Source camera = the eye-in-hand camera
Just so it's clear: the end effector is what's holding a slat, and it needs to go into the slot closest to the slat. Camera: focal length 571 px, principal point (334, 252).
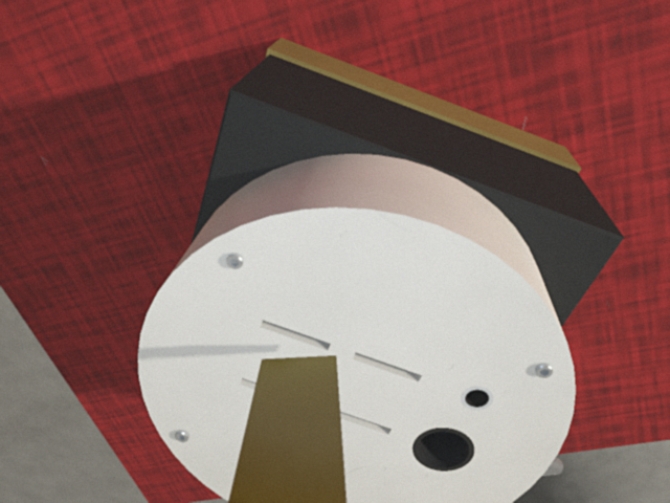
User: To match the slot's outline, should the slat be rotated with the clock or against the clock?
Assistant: with
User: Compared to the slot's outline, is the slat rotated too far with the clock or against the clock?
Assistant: against
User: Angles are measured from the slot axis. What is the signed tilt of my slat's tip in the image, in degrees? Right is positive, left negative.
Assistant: -4°
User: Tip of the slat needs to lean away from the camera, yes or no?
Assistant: No
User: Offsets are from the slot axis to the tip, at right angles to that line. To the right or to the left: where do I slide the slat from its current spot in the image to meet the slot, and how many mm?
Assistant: To the left, 3 mm
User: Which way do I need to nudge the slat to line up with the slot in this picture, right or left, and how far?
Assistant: Left, 3 mm
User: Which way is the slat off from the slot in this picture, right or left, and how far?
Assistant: Right, 3 mm
